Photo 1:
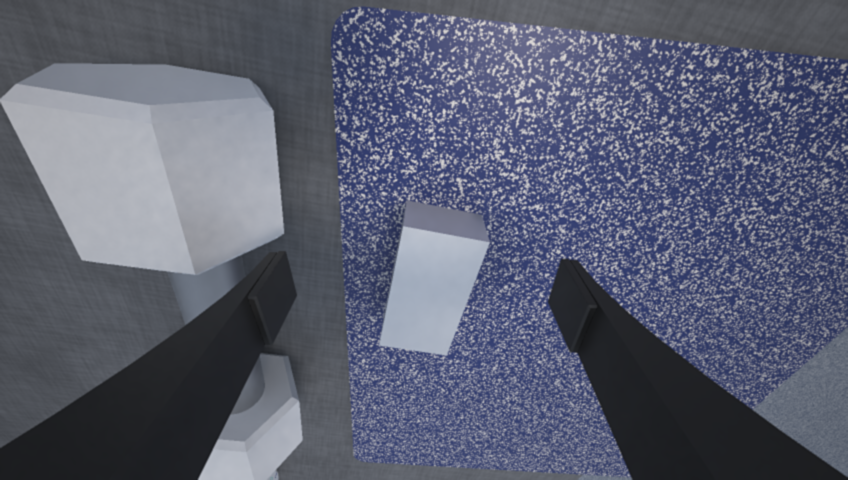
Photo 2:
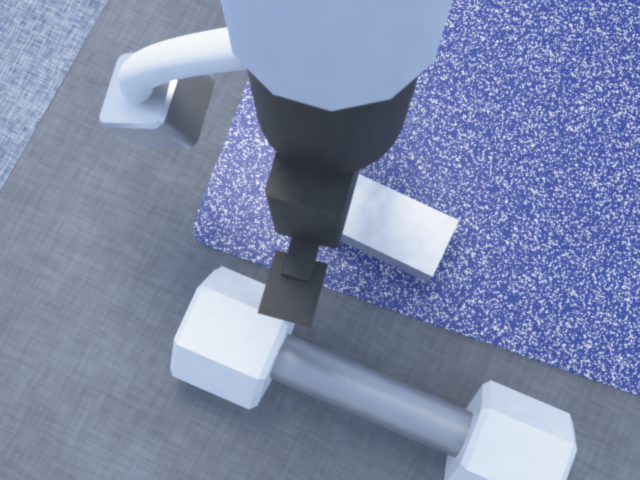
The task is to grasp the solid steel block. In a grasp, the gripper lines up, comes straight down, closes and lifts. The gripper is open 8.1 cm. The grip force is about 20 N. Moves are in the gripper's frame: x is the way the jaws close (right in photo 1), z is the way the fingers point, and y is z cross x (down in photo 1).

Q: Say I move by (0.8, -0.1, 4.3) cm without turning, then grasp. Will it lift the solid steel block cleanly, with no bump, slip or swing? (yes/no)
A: yes

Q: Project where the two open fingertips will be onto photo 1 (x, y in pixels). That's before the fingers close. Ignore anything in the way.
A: (348, 209) and (541, 214)

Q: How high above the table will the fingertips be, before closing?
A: 0.3 cm

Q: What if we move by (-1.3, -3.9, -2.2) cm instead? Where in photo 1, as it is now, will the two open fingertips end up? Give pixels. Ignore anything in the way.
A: (141, 183) and (569, 194)

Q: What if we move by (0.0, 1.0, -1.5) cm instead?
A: (281, 333) and (561, 340)

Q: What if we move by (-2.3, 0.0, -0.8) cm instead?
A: (204, 288) and (483, 295)
